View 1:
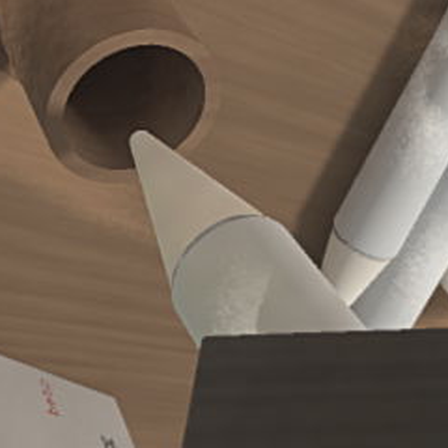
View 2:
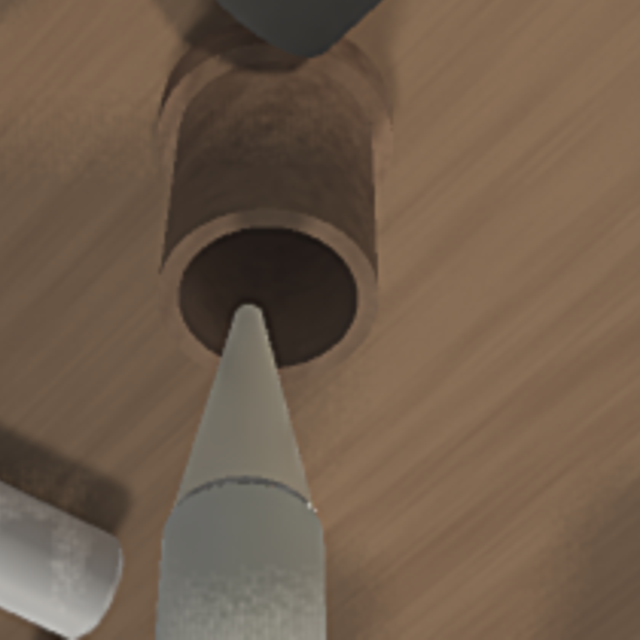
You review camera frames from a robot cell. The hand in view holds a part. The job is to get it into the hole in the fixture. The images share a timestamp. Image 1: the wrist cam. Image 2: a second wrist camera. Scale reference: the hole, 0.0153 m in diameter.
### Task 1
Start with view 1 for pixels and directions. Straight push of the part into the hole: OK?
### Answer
Not yet. Swing the part's back end 3° left, pivoting on its leading end. Then push it straight in.
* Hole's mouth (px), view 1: [136, 108]
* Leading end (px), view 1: [139, 139]
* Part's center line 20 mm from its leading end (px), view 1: [220, 253]
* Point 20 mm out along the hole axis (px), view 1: [205, 223]
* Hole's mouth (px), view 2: [268, 299]
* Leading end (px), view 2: [248, 314]
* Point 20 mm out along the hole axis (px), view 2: [260, 474]
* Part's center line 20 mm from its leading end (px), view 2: [244, 507]
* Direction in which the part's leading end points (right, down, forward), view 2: [-0.02, -0.50, 0.86]
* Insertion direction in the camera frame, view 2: [0.00, -0.45, 0.89]
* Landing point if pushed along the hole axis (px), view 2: [250, 289]
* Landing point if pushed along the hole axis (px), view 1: [130, 123]
